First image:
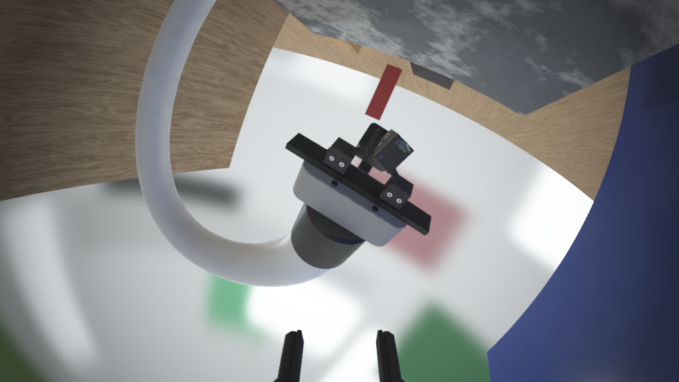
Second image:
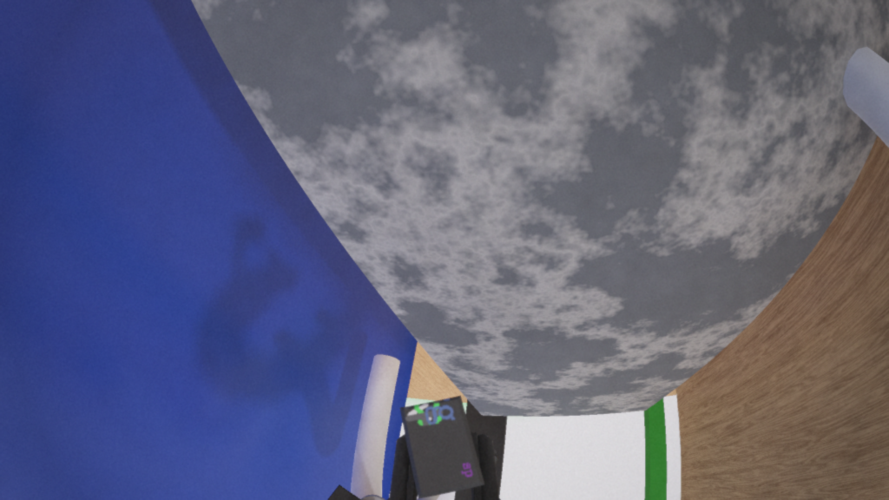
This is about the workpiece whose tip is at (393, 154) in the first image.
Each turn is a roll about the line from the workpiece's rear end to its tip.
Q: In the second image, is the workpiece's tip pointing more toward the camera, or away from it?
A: away
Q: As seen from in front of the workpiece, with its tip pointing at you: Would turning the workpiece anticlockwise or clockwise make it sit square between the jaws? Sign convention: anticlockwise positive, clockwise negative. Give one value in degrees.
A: 13
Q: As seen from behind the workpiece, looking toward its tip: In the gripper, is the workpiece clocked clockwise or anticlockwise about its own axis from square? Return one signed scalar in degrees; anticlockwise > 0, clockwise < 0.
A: 13
